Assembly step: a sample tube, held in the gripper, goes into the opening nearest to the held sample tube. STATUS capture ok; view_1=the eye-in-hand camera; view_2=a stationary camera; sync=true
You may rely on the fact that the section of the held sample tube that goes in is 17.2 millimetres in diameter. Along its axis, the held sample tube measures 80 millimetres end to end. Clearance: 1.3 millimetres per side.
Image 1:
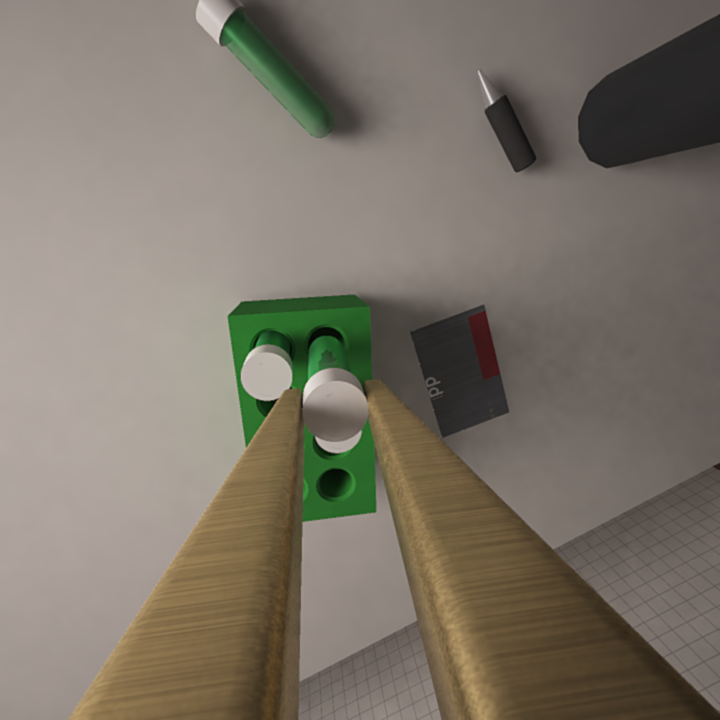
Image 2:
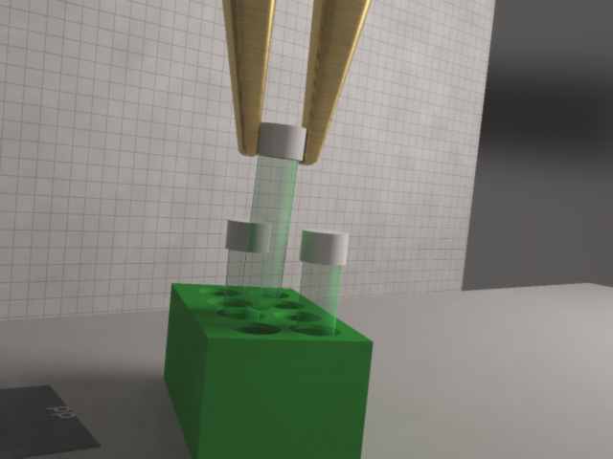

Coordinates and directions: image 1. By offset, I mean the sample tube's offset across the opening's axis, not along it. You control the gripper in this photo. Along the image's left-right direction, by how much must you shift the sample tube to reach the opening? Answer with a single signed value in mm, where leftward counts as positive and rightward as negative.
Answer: -1.0 mm
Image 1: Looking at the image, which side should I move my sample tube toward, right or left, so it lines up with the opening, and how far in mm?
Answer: Right, 1.0 mm
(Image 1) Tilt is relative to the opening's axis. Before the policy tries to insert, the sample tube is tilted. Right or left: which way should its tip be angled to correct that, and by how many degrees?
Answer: Left, 2 degrees
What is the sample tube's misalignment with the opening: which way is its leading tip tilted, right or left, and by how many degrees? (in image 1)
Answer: Right, 2 degrees
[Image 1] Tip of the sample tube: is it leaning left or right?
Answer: Right.
